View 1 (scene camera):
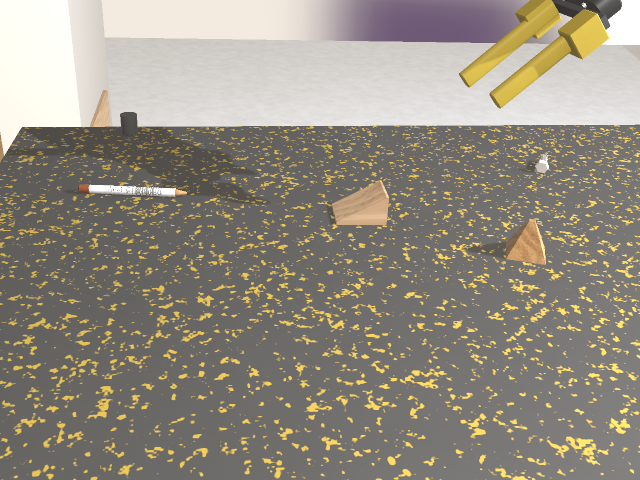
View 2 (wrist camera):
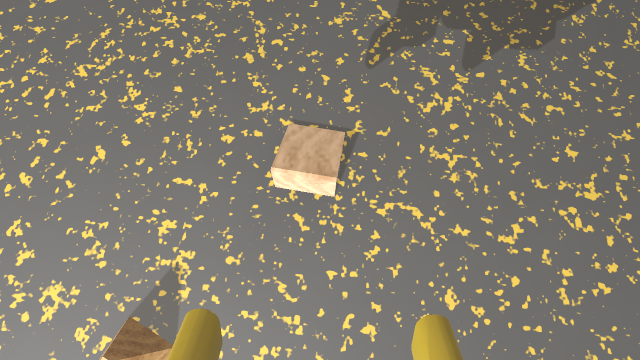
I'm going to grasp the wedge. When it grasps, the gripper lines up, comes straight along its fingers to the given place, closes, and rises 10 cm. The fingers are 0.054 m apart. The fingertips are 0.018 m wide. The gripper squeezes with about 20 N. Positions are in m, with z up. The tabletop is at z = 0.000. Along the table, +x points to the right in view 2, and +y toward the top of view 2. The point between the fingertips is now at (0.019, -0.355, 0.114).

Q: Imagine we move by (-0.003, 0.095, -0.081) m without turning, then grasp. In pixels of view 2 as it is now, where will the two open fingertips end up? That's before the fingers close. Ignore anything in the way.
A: (265, 152) and (360, 154)

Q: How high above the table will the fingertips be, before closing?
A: 0.033 m

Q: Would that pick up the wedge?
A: No

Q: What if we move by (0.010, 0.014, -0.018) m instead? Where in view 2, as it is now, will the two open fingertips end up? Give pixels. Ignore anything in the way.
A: (266, 286) and (425, 290)

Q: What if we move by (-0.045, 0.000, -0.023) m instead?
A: (102, 329) and (262, 334)

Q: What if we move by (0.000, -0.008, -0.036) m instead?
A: (242, 352) and (391, 356)

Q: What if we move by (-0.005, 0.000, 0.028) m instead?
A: (168, 327) and (417, 333)

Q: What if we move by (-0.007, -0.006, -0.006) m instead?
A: (199, 350) and (384, 355)
